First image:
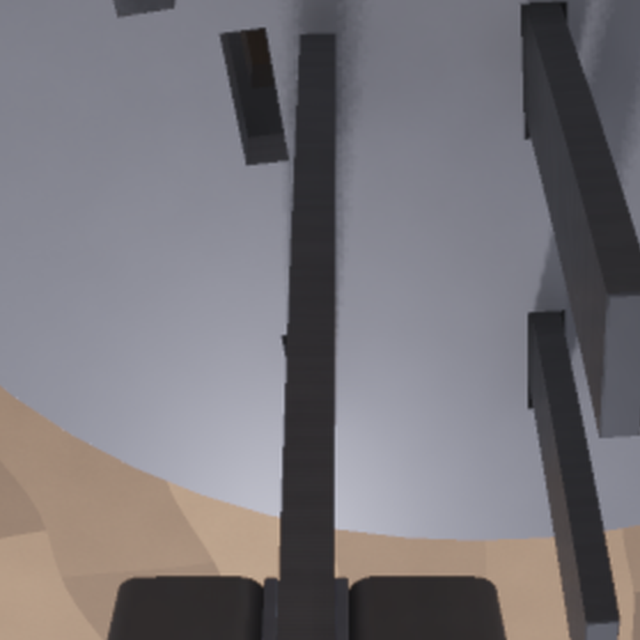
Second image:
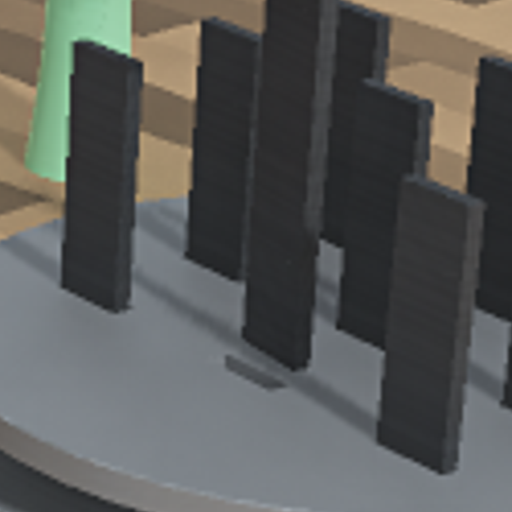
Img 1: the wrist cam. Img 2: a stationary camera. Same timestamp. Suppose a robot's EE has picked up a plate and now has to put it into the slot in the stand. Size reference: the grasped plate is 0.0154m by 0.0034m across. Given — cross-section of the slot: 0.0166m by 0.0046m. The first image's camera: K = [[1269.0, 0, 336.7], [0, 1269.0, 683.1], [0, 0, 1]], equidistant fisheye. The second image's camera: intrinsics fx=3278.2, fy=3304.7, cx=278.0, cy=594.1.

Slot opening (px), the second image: (247,372)
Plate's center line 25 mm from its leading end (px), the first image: (315,250)
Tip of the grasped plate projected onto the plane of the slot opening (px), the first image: (318,88)
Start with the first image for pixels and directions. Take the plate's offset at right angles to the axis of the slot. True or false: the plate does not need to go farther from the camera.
False
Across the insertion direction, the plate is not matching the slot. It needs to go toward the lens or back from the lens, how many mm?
Back from the lens, 1.4 mm.
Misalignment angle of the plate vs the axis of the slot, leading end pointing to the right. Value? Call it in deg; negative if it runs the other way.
1
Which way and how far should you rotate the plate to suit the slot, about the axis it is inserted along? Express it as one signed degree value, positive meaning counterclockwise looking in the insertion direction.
+7°
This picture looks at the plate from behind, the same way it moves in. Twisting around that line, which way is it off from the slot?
Clockwise.
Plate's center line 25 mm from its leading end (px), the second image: (285,215)
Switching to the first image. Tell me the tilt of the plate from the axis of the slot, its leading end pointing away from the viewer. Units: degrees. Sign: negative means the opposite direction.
-1
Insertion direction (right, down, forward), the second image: [-0.07, 0.90, 0.43]
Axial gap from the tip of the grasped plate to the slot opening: 1.8 mm
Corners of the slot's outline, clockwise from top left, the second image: (205,359), (226,353), (290,385), (269,390)
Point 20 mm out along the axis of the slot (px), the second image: (256,260)
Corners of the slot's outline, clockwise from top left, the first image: (218,33), (265,27), (289,160), (246,166)
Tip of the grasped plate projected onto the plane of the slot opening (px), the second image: (274,364)
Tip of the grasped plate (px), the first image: (318,97)
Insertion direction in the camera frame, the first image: [-0.02, -0.84, 0.54]
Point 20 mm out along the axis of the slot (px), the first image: (249,211)
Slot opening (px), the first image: (255,98)
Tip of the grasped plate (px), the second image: (275,354)
